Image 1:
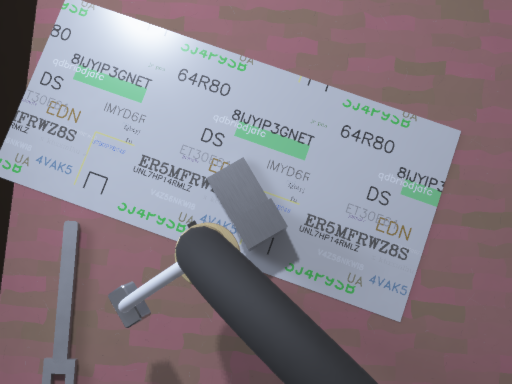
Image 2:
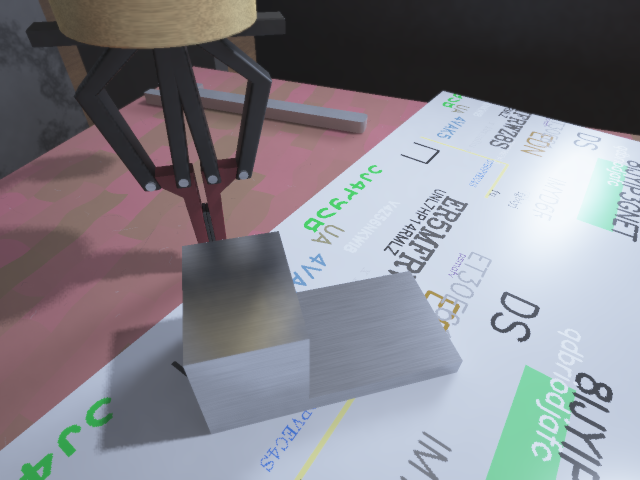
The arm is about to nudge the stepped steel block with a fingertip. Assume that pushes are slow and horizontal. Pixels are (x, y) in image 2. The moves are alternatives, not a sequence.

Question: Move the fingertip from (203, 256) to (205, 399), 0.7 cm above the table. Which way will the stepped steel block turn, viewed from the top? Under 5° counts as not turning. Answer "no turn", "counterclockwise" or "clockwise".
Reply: counterclockwise

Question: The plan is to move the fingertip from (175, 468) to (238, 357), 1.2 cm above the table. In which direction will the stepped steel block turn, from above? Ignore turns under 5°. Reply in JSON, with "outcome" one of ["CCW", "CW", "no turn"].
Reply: {"outcome": "CW"}

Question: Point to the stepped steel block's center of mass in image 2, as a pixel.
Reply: (278, 329)

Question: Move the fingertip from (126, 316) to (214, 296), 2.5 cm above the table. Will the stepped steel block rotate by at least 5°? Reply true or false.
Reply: true

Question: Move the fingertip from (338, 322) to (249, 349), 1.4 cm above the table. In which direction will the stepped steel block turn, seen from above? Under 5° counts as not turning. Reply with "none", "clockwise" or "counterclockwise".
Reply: none

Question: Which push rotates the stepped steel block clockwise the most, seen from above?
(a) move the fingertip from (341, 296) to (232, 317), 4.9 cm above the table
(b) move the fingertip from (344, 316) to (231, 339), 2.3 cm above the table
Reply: (a)

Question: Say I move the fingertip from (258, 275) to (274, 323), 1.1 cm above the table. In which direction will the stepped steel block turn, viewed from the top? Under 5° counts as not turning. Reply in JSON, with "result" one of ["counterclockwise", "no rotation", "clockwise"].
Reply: {"result": "no rotation"}

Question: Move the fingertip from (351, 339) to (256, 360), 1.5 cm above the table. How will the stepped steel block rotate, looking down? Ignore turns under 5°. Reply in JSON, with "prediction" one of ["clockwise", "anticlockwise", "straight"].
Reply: {"prediction": "clockwise"}
